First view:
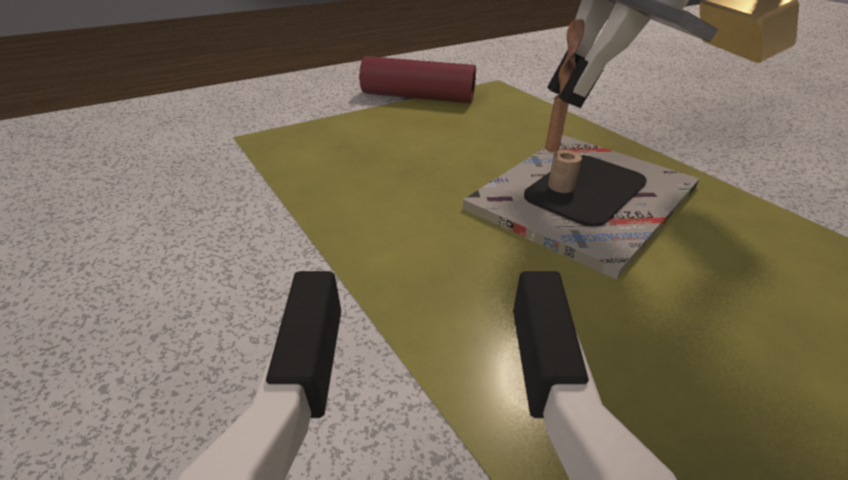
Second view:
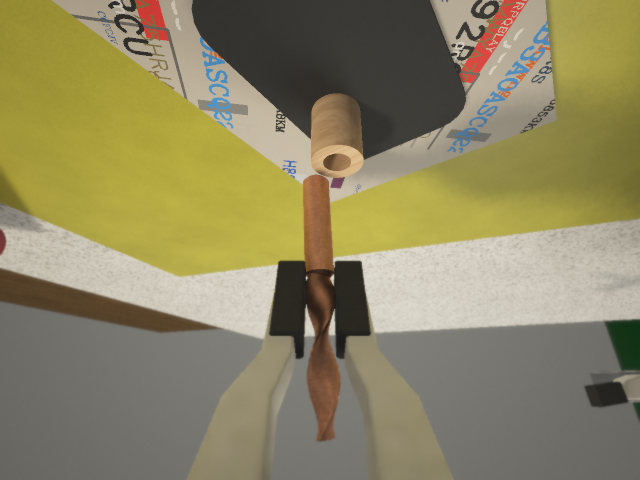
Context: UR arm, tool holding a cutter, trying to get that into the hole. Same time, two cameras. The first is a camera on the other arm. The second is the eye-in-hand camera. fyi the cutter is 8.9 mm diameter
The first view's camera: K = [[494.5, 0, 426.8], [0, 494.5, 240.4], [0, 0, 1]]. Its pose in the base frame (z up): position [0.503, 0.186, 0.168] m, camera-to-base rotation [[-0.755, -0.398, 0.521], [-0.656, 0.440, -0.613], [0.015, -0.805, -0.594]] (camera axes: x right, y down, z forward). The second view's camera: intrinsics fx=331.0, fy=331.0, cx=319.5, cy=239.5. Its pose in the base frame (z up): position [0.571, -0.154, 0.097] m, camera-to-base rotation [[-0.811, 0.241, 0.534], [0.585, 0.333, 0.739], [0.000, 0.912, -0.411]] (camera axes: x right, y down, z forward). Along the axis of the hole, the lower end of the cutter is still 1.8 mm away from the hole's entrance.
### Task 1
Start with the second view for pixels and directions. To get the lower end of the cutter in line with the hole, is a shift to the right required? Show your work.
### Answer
Leading end at (315, 180), hole at (337, 162)
Gap along the axis ≈ 1.8 mm
Pushed straight in, it lands at (315, 176)
Its miss has a component of 21.4 px to the left
Scale that way ≈ 3.01 px/mm
Offset = 21.4 / 3.01 = 7.1 mm
=> yes
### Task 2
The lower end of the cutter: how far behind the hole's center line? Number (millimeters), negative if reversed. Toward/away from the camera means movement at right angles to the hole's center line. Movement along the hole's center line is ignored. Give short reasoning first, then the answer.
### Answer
The second view: leading end at (315, 180), hole at (337, 162)
The first view: leading end at (551, 149), hole at (567, 156)
Let g be the gap along the axis, d the offset away from the second view's camera, and s the offset to the right in the second view
s ≈ -7.1 mm
In the second view it looks 5.8 mm out along the axis: 0.79 g + 0.61 d + 0.02 s = 5.8
In the first view it looks 2.5 mm out along the axis: 0.9 g - 0.23 d - 0.36 s = 2.5
Solving: g = 1.8 mm, d = 7.4 mm
=> 7.4
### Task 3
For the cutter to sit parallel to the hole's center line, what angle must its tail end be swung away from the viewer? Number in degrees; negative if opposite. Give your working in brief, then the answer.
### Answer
If it were straight, the cutter would be seen about 56° from end-on
It's seen about 56° from end-on
Its tail end leans 56 - 56 = 0°
=> 0
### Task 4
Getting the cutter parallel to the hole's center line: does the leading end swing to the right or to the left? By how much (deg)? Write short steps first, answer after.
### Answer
Leading end at (315, 180)
50 mm back along its center line: (321, 331)
If it were straight, that would be at (314, 331)
The difference has a component of 6.9 px to the right
At about 3.59 px/mm, that's 6.9 / 3.59 = 1.9 mm
Its tail end leans asin(1.9 / 50) = 2° that way, so its leading end points to the left
=> 2 degrees right
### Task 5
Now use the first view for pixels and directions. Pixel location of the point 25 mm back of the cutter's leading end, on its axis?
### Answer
(559, 111)
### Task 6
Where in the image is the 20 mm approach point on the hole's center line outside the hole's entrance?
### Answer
(573, 125)
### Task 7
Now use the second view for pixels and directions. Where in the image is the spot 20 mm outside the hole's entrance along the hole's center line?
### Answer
(338, 217)
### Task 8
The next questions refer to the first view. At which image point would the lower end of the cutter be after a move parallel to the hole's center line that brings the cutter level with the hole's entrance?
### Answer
(551, 152)
